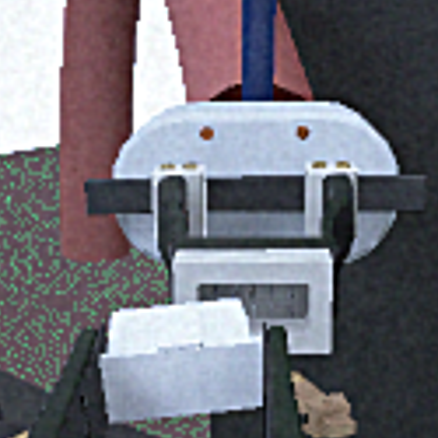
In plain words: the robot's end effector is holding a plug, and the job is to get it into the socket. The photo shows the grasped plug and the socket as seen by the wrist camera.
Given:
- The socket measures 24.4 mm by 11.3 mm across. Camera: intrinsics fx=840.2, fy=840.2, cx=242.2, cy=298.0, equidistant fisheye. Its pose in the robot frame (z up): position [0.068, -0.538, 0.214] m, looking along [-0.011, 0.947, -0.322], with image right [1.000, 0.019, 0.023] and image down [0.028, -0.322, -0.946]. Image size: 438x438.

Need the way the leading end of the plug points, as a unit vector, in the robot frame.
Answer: [-0.12, 0.99, -0.01]
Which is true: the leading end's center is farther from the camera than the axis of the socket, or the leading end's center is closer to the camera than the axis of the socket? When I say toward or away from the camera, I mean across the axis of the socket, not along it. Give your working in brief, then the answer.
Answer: Leading end at [179, 332], socket at [252, 309]
Gap along the axis ≈ 26.3 mm
Pushed straight in, it lands at [190, 288]
Its miss has a component of 12.2 px closer to the camera
Scale that way ≈ 4.43 px/mm
Offset = 12.2 / 4.43 = 2.8 mm
Answer: Closer
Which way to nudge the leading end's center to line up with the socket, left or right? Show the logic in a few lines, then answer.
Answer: Leading end at [179, 332], socket at [252, 309]
Gap along the axis ≈ 26.3 mm
Pushed straight in, it lands at [190, 288]
Its miss has a component of 64.9 px left
Scale that way ≈ 4.68 px/mm
Offset = 64.9 / 4.68 = 13.9 mm
Answer: Right
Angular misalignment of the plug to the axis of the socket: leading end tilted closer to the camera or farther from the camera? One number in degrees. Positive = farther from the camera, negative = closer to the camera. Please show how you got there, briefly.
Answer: Leading end at [179, 332]
20 mm back along its center line: [183, 376]
If it were straight, that would be at [168, 376]
The difference has a component of 2.0 px closer to the camera
At about 5.62 px/mm, that's 2.0 / 5.62 = 0.4 mm
Its rear end leans asin(0.4 / 20) = 1° that way, so its leading end points farther from the camera
Answer: +1
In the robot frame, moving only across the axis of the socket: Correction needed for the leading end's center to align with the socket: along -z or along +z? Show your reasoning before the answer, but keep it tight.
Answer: Move right ≈ 13.9 mm, along [0.99, 0.00, -0.11]
Move farther from the camera ≈ 2.7 mm, along [-0.11, 0.00, -0.99]
z: 13.9 × -0.11 + 2.7 × -0.99 = -4.2 mm
Answer: -z
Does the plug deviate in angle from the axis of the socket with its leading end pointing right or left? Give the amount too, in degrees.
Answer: Left, 7°
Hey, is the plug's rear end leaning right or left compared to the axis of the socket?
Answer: Right
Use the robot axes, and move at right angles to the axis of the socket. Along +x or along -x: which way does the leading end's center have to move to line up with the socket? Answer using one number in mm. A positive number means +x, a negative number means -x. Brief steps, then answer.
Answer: Move right ≈ 13.9 mm, along [0.99, 0.00, -0.11]
Move farther from the camera ≈ 2.7 mm, along [-0.11, 0.00, -0.99]
x: 13.9 × 0.99 + 2.7 × -0.11 = 13.5 mm
Answer: +13.5
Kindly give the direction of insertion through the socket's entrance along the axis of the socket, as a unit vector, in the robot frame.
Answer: [0.00, 1.00, 0.00]
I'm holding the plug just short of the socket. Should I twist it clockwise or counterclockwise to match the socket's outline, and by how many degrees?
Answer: Clockwise, 3 degrees.
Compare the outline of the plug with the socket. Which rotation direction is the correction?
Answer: Clockwise
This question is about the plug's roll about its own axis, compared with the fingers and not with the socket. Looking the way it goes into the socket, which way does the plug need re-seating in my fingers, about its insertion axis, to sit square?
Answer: Clockwise
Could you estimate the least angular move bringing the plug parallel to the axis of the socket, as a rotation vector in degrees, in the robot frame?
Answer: [0, 0, -7]
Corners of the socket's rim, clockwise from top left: [195, 284], [310, 283], [309, 333], [197, 334]
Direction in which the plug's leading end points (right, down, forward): [-0.10, -0.32, 0.94]
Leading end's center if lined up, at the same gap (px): [251, 356]
